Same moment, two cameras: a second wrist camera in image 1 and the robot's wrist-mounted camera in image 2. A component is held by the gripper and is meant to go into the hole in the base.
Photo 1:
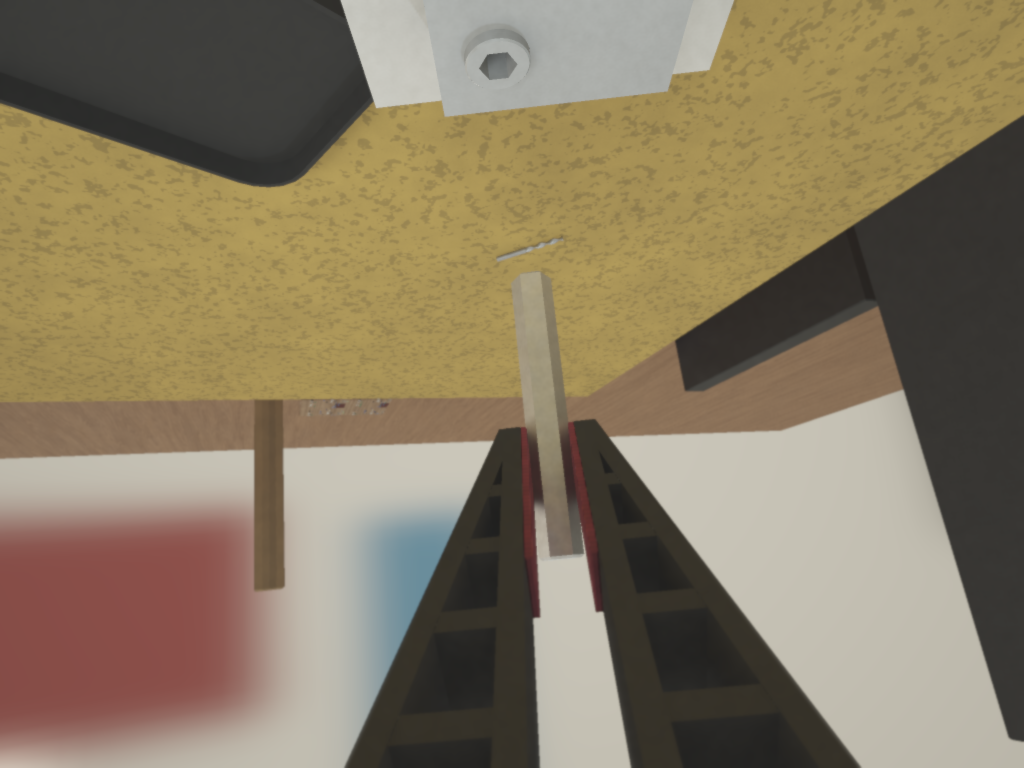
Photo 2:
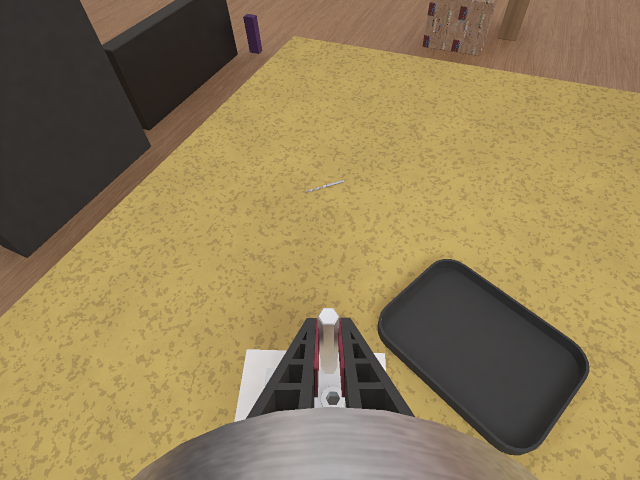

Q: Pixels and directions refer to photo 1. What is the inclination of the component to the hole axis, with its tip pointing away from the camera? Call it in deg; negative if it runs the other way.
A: 0
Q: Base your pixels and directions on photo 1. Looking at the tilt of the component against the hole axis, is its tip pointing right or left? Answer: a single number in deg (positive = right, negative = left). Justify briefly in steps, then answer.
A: Tip at (530, 278)
50 mm back along its center line: (559, 534)
If it were straight, that would be at (564, 533)
The difference has a component of 5.8 px left
At about 5.65 px/mm, that's 5.8 / 5.65 = 1.0 mm
Its rear end leans asin(1.0 / 50) = 1° that way, so its tip points right
=> 1
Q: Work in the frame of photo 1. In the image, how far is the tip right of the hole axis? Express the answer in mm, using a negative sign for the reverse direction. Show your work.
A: Tip at (530, 278), hole at (498, 66)
Gap along the axis ≈ 52.5 mm
Pushed straight in, it lands at (502, 65)
Its miss has a component of 4.0 px right
Scale that way ≈ 4.49 px/mm
Offset = 4.0 / 4.49 = 0.9 mm
=> 0.9
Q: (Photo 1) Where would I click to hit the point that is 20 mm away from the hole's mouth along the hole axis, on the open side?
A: (508, 141)
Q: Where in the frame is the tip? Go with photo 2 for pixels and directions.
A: (329, 367)
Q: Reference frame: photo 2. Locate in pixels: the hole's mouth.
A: (332, 398)
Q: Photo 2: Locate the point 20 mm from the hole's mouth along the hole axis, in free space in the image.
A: (332, 387)
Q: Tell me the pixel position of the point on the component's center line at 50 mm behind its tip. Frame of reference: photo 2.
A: (328, 321)
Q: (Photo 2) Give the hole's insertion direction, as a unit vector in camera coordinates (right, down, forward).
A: [0.04, 0.61, 0.79]
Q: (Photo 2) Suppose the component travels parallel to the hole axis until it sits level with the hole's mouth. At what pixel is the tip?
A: (331, 398)
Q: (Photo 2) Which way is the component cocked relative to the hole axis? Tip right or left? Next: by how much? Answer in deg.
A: left, 1°
